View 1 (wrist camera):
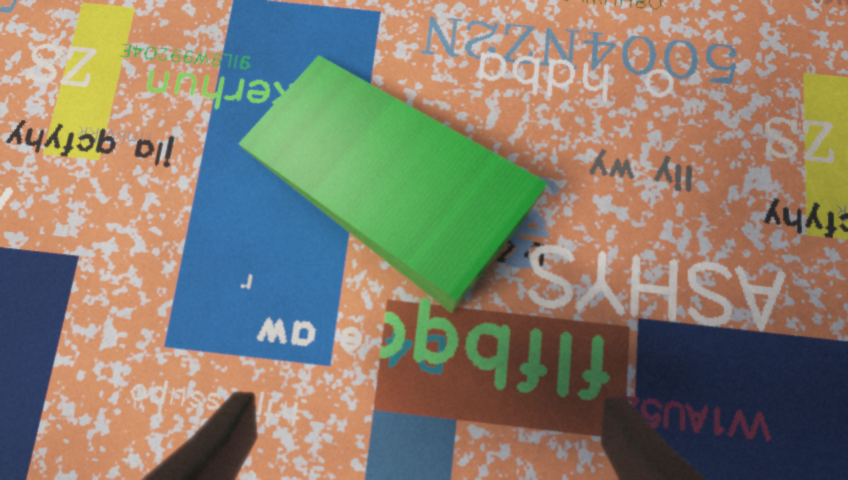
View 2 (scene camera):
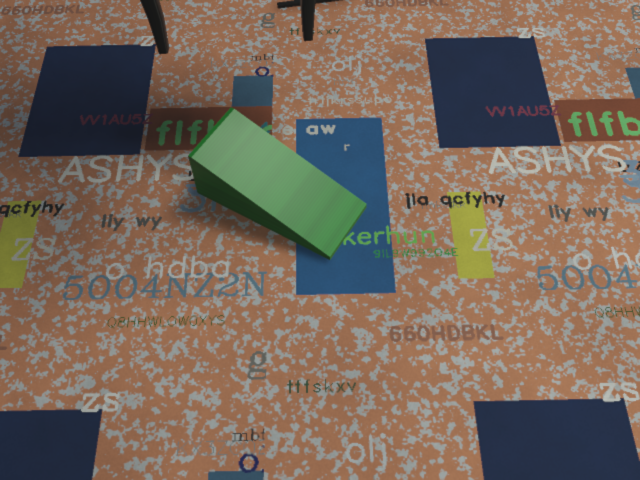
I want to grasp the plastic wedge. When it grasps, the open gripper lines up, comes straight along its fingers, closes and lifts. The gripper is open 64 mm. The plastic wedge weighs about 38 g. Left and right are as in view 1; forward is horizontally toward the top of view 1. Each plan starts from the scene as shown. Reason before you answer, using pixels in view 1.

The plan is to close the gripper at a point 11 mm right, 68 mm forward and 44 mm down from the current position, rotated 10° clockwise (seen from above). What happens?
Open fingertips: (356, 133) and (582, 174)
Their height above the table: 2 mm
Way in: a finger hits the plastic wedge at (342, 152).
Answer: A finger hits the plastic wedge on the way in.

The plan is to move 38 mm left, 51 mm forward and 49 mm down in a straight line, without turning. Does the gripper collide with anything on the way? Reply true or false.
Path of the gripper's tip: (428, 419) to (294, 217)
Height above the table: 46 mm to -3 mm
After 43 mm, a finger hits the plastic wedge at (479, 273).
Answer: true
